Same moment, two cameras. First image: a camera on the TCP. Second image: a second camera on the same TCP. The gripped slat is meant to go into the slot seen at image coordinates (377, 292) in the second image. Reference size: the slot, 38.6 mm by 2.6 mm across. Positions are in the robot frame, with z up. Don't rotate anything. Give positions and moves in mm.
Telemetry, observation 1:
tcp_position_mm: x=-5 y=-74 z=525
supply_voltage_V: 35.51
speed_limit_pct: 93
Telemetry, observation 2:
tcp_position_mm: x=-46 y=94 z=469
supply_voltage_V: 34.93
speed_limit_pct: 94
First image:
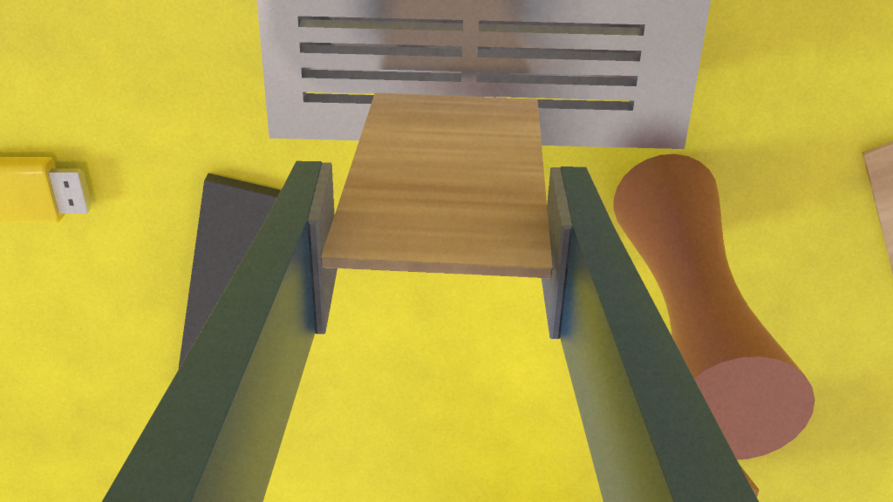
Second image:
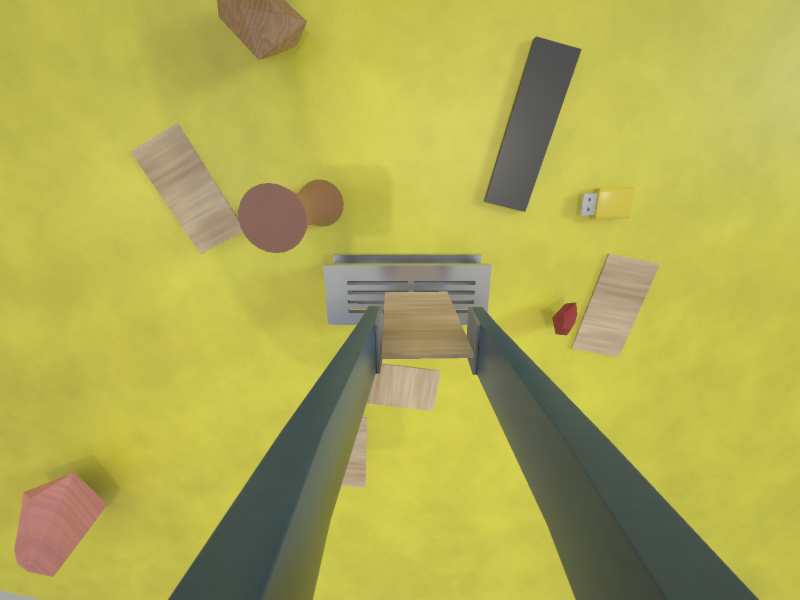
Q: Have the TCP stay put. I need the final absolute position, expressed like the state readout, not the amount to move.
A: x=-46 y=94 z=469

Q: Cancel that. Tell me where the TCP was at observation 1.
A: x=-5 y=-74 z=525
